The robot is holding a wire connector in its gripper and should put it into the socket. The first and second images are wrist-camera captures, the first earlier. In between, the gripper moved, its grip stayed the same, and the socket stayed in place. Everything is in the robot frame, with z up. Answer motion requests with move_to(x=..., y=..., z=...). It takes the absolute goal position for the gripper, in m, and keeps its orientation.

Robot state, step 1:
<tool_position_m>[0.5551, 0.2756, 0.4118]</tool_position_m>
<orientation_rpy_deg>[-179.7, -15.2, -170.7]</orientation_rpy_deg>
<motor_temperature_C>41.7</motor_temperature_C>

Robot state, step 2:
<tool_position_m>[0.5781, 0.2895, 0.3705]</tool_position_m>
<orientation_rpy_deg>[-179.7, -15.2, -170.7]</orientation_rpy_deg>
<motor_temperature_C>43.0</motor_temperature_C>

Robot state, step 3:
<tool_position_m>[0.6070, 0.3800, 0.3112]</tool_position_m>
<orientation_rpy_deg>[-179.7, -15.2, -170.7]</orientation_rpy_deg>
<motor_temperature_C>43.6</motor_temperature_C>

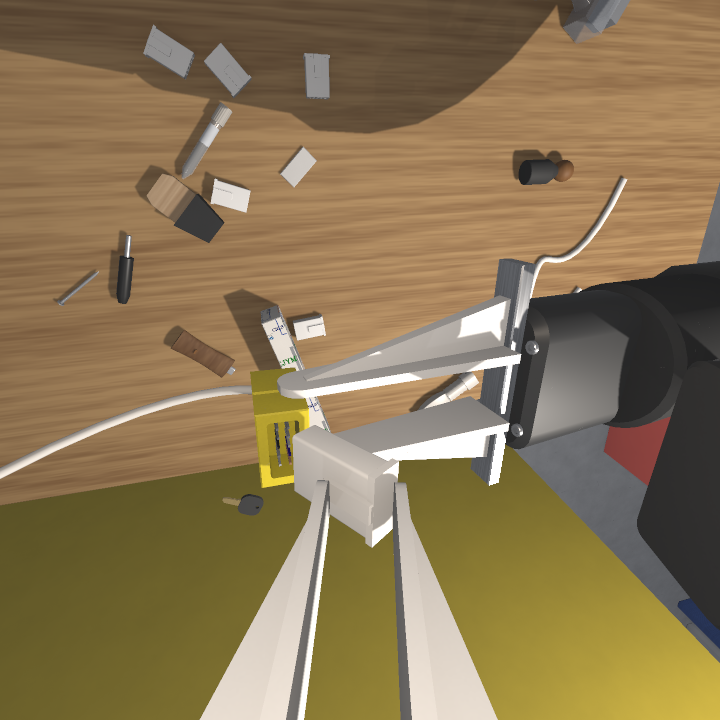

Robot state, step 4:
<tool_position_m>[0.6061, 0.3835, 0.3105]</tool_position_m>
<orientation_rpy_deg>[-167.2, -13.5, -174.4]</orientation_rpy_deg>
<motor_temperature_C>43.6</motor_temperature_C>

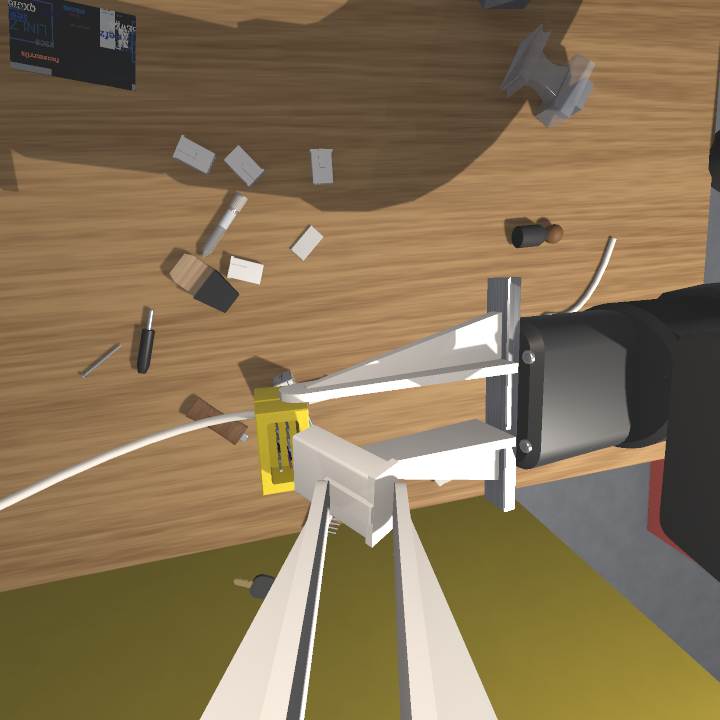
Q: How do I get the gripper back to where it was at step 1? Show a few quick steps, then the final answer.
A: Now at [0.6061, 0.3835, 0.3105]
Move by [-0.0510, -0.1079, 0.1013]
x: 0.6061 - 0.0510 = 0.5551
y: 0.3835 - 0.1079 = 0.2756
z: 0.3105 + 0.1013 = 0.4118
Answer: move_to(x=0.5551, y=0.2756, z=0.4118)
